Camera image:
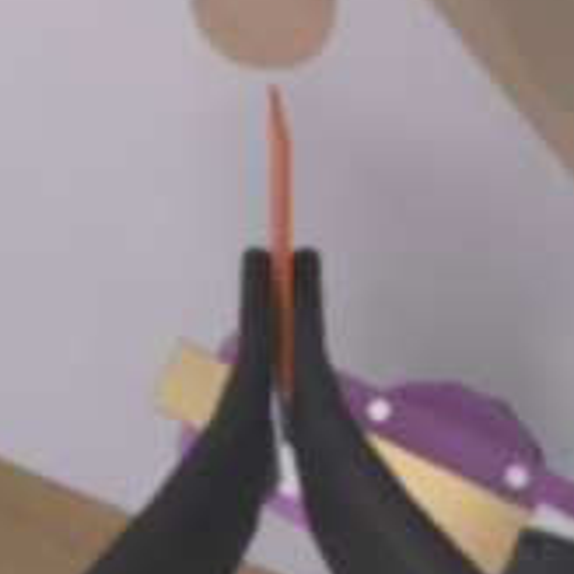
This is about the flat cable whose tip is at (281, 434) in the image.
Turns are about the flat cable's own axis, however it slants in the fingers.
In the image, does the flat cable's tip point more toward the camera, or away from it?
away

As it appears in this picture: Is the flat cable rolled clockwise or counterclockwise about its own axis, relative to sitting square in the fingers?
counterclockwise

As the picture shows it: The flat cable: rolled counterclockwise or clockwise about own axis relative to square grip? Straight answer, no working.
counterclockwise
